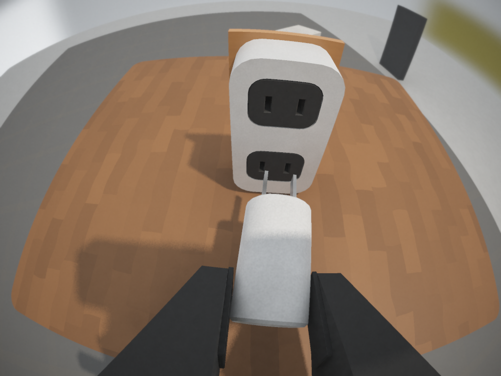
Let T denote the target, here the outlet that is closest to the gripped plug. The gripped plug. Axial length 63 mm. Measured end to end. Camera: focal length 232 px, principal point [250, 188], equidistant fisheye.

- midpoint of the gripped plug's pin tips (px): [279, 176]
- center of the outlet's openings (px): [274, 167]
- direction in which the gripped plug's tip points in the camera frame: [0.12, -0.81, 0.57]
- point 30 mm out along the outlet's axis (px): [274, 221]
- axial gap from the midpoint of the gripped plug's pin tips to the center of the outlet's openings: 10.3 mm
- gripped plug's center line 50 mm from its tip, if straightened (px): [280, 289]
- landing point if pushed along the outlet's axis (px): [279, 159]

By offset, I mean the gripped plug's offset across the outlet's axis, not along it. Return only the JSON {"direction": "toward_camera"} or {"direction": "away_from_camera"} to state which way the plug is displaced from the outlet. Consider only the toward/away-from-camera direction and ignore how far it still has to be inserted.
{"direction": "toward_camera"}

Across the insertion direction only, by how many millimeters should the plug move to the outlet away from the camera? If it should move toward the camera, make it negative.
+6.1 mm

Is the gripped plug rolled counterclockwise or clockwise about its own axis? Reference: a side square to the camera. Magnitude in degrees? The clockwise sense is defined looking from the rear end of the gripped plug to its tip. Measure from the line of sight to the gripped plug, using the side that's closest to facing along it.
clockwise, 7.0 degrees

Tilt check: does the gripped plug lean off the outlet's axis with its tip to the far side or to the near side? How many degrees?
far side, 0.8 degrees

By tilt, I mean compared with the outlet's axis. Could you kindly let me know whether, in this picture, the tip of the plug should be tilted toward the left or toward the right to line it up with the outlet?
The tip should be tilted toward the left.

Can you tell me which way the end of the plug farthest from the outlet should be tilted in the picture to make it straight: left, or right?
Right
